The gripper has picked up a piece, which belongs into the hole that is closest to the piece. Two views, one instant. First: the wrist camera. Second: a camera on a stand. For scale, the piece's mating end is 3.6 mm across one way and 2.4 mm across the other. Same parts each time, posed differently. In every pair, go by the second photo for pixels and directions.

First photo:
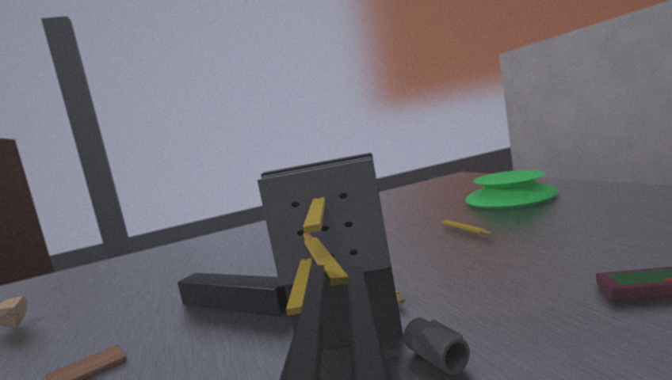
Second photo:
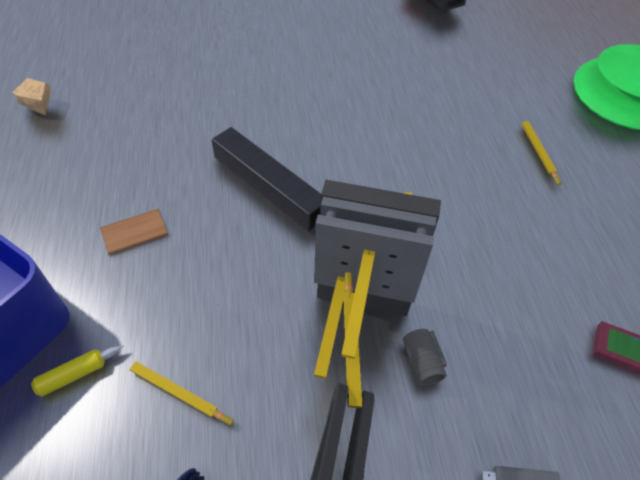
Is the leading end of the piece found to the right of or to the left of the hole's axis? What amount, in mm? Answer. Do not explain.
3.1 mm right
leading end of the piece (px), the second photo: [348, 273]
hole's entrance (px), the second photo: [344, 263]
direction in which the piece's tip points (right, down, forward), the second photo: [-0.01, -0.81, 0.59]

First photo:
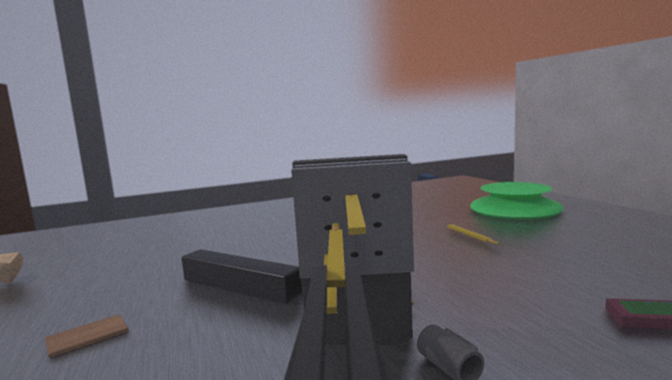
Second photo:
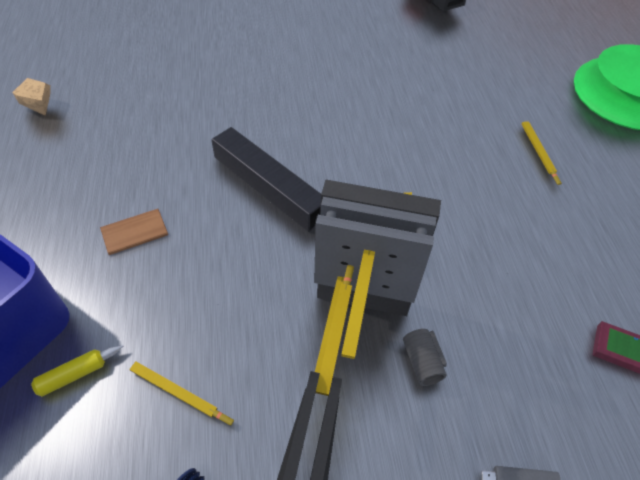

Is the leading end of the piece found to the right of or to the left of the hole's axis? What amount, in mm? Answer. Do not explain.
3.4 mm right

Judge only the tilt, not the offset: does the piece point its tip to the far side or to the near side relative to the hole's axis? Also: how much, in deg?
0°

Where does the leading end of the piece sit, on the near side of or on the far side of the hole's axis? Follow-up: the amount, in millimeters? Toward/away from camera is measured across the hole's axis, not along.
1.8 mm to the near side
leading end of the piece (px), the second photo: [350, 266]
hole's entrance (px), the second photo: [344, 263]
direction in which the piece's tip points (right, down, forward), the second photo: [0.22, -0.78, 0.58]

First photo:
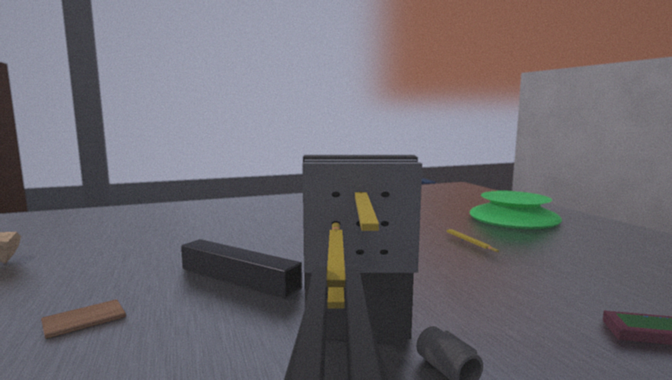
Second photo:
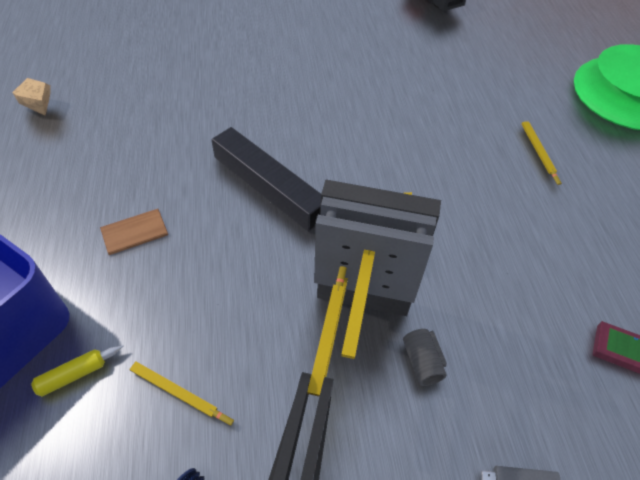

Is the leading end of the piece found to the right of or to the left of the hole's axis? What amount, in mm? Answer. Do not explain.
0.0 mm

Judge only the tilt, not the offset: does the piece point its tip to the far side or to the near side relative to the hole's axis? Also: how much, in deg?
0°

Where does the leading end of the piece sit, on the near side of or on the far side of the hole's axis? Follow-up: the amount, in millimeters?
0.0 mm
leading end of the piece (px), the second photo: [343, 267]
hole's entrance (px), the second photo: [344, 263]
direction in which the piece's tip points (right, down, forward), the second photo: [0.22, -0.78, 0.58]

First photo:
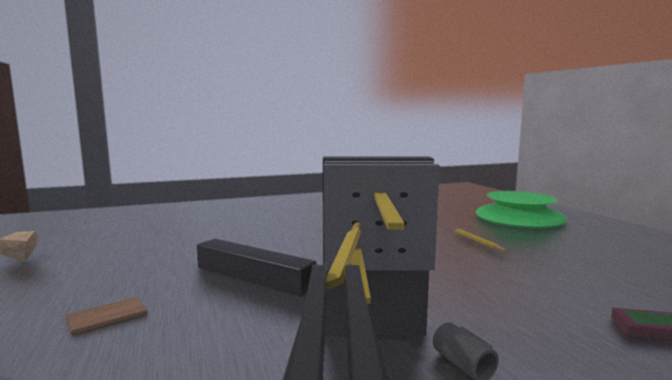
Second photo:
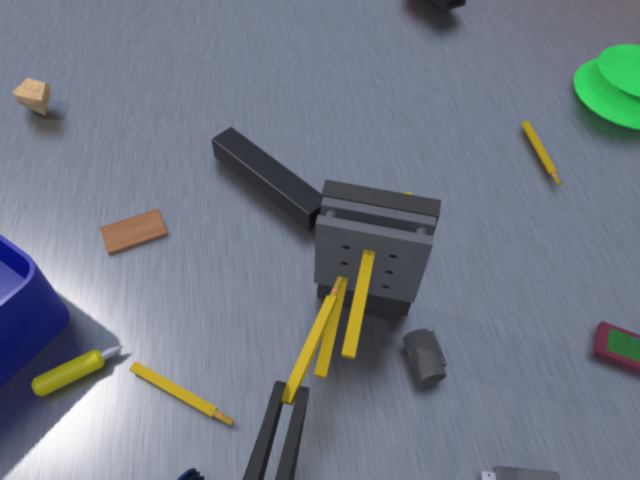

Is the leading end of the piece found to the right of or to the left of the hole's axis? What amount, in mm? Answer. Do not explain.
0.0 mm

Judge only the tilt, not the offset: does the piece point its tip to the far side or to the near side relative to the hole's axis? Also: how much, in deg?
1° to the near side

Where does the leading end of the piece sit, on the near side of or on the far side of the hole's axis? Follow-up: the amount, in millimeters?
2.0 mm to the near side
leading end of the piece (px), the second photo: [340, 278]
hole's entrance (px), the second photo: [344, 263]
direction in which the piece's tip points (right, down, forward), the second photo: [0.37, -0.75, 0.55]

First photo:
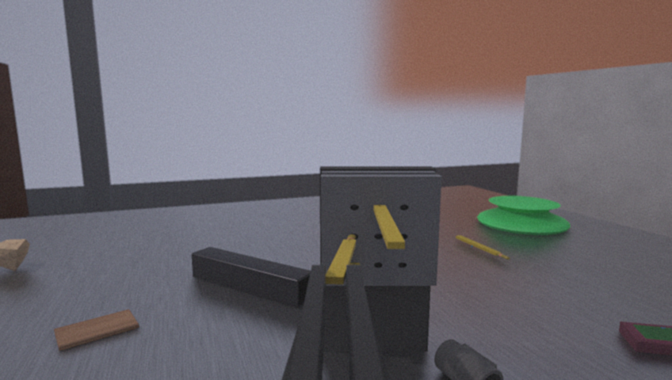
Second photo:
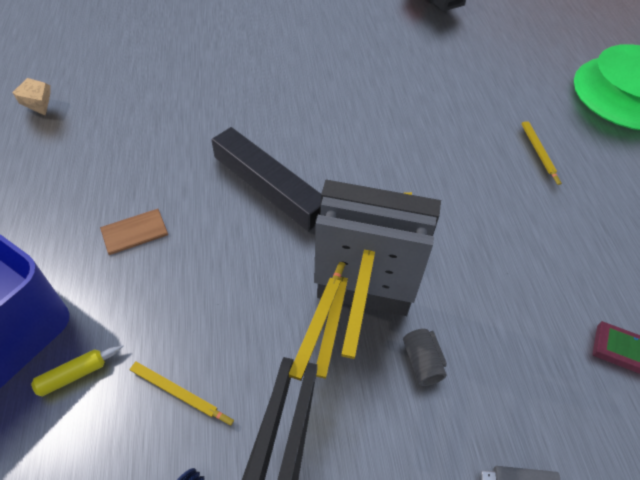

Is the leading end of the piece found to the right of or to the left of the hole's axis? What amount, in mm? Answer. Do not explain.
1.1 mm left

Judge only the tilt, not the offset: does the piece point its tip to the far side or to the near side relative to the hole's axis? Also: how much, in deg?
5° to the far side

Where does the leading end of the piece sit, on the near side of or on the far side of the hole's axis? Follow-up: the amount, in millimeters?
0.0 mm
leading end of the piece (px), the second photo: [342, 263]
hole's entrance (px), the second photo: [344, 263]
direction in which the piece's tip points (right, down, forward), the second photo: [0.33, -0.70, 0.64]

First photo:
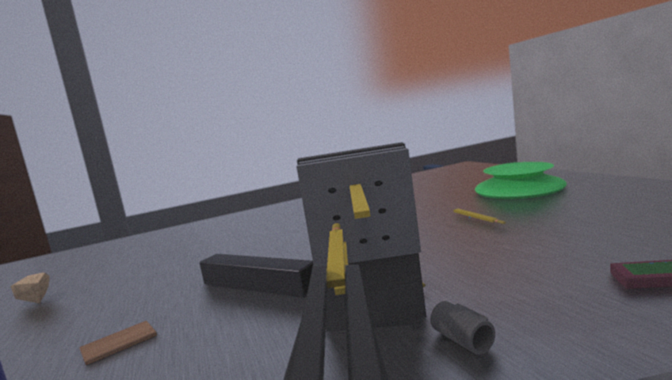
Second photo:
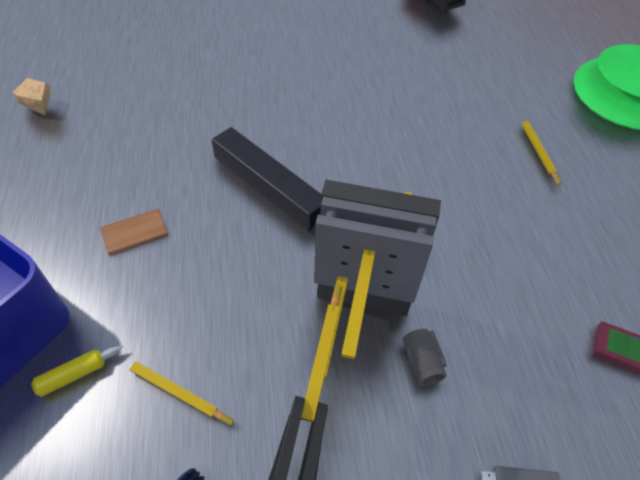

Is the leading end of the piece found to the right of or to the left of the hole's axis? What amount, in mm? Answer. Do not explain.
0.1 mm left

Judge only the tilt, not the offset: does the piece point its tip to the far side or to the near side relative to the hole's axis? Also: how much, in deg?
0°

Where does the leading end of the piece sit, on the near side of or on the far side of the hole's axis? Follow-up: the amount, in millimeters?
0.1 mm to the far side
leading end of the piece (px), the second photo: [338, 286]
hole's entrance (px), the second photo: [344, 263]
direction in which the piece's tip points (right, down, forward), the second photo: [0.22, -0.78, 0.59]
